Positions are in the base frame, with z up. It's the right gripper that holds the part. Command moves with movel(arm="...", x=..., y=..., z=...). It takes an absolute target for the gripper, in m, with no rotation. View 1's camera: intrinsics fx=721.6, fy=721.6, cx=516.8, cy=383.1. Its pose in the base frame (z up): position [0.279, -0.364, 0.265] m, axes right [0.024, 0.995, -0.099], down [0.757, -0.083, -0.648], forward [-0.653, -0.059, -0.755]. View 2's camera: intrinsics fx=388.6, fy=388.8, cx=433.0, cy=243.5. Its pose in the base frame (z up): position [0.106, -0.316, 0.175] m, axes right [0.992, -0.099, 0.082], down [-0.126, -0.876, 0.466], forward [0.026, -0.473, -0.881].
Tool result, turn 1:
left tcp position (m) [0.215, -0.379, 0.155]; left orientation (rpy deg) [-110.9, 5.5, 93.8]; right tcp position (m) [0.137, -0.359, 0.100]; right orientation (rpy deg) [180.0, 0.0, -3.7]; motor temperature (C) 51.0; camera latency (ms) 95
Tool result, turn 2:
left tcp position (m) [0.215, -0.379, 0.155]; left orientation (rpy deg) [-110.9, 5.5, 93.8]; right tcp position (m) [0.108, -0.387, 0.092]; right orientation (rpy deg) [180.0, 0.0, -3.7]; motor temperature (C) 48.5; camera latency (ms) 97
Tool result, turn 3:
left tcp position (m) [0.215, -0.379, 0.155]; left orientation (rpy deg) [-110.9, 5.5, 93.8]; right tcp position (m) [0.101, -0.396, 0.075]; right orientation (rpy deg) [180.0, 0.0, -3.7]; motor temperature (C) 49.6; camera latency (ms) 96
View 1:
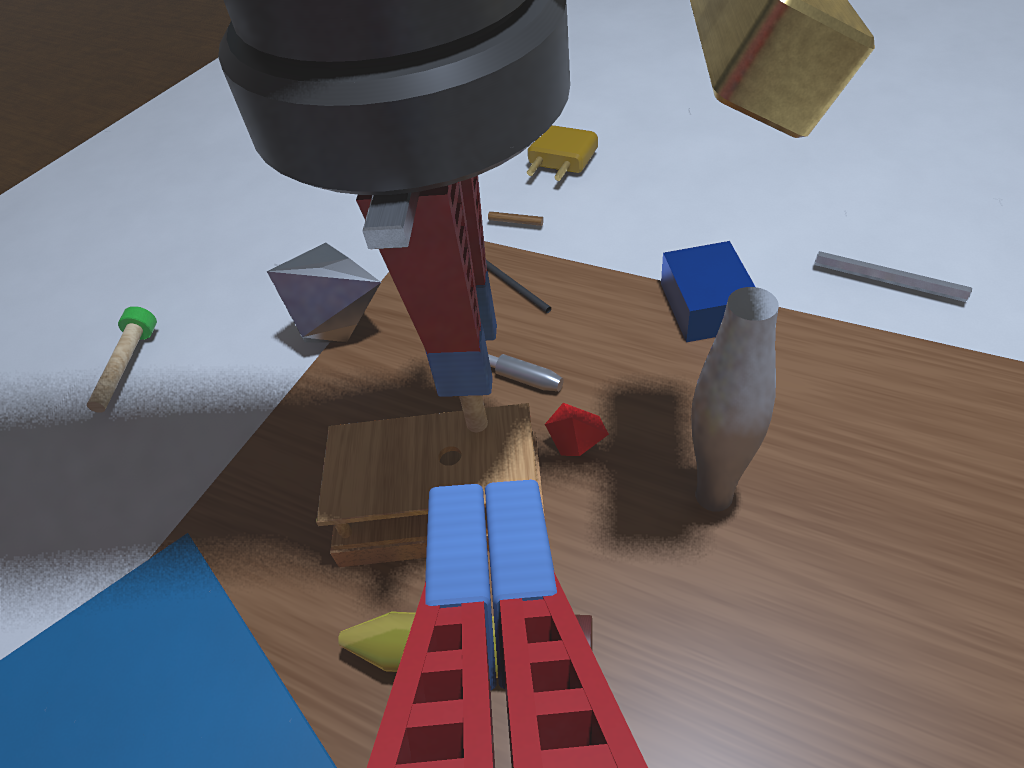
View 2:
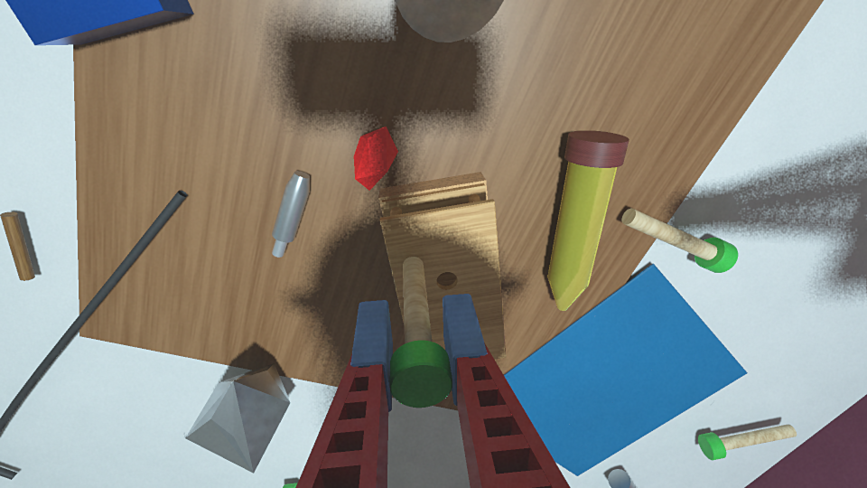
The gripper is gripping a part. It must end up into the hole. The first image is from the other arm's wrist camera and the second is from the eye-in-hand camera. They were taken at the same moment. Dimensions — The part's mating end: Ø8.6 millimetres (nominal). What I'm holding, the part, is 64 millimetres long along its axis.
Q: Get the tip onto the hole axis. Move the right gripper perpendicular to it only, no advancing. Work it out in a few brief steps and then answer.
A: Now at [0.101, -0.396, 0.075]
Move by [0.014, -0.011, 0.000]
x: 0.101 + 0.014 = 0.115
y: -0.396 - 0.011 = -0.407
z: 0.075 + 0.000 = 0.075
So: movel(arm="right", x=0.115, y=-0.407, z=0.075)

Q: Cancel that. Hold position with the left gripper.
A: movel(arm="left", x=0.215, y=-0.379, z=0.155)

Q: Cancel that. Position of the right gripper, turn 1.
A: [0.137, -0.359, 0.100]
